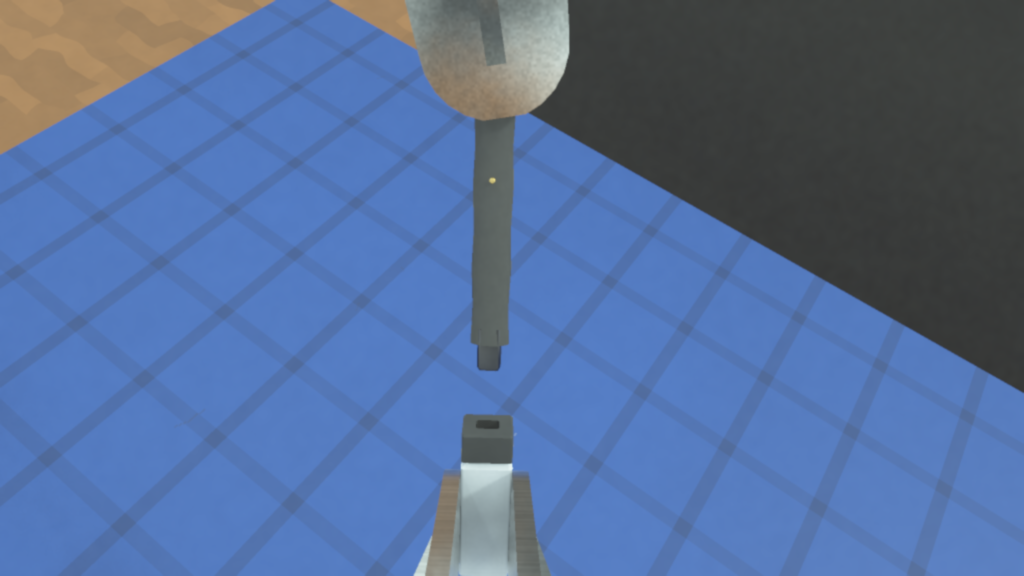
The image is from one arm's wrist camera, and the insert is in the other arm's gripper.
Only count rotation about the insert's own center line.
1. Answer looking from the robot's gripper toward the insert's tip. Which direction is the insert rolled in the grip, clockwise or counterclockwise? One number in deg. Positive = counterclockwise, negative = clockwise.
-5
